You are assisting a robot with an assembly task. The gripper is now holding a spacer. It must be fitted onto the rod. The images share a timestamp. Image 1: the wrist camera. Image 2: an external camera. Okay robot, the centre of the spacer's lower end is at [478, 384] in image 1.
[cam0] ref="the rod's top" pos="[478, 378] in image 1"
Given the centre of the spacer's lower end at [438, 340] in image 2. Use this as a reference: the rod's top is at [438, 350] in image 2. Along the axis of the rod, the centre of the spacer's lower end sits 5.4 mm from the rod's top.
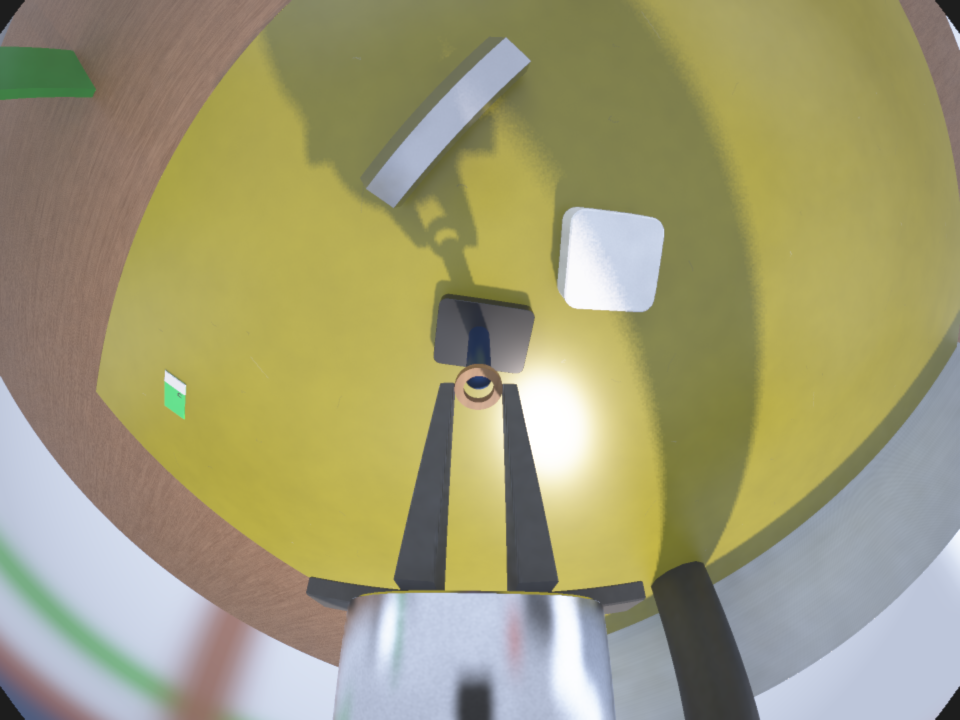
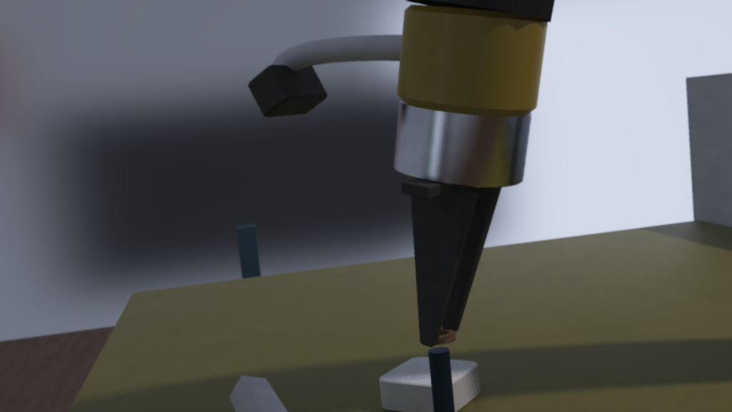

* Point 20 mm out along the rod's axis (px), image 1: [478, 403]
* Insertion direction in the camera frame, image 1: [0.00, -0.44, 0.90]
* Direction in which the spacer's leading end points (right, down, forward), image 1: [-0.04, -0.41, 0.91]
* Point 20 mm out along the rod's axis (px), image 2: [435, 315]
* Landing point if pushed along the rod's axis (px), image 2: [439, 350]
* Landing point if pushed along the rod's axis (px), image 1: [478, 378]
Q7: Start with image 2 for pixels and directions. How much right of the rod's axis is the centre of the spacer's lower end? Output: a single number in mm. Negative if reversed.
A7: +0.2
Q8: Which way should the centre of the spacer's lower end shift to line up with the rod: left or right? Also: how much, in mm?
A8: Left, 0.2 mm
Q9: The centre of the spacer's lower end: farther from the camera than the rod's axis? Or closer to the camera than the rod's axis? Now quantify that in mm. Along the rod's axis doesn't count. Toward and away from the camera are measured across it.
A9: Closer, 0.1 mm
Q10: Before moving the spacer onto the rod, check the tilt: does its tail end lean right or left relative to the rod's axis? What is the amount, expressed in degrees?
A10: Left, 1°
